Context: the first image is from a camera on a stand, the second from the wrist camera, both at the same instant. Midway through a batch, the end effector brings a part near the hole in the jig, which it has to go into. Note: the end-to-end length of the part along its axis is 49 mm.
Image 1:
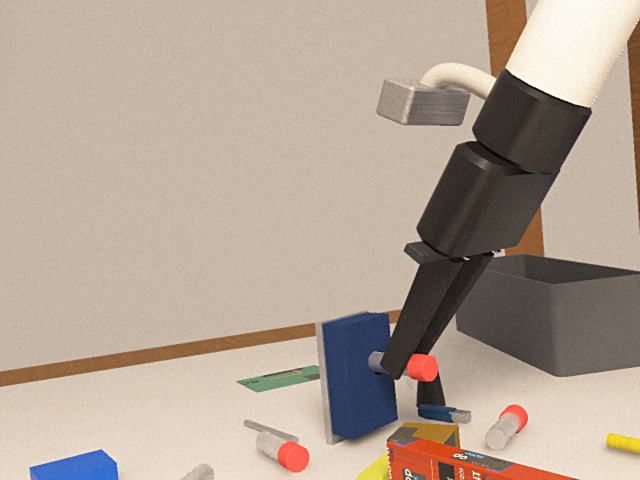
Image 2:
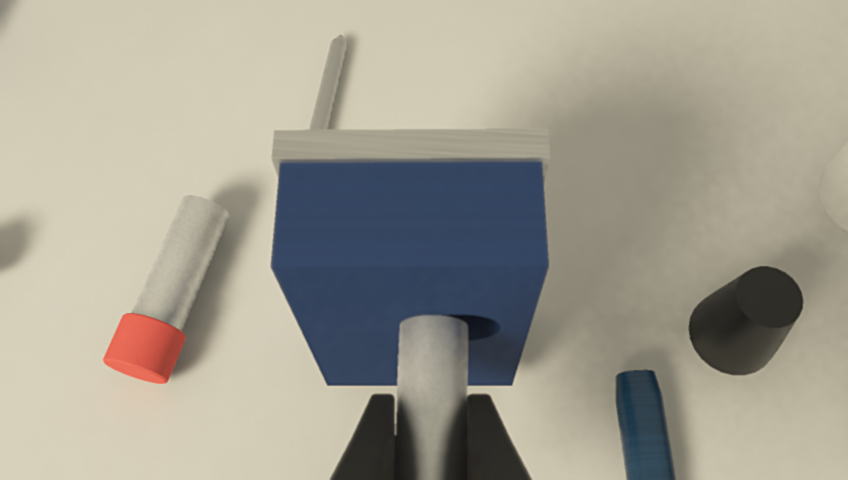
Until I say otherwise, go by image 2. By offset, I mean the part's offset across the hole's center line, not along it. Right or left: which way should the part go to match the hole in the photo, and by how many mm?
Right, 5.0 mm

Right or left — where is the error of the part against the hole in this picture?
Left

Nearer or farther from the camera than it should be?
nearer
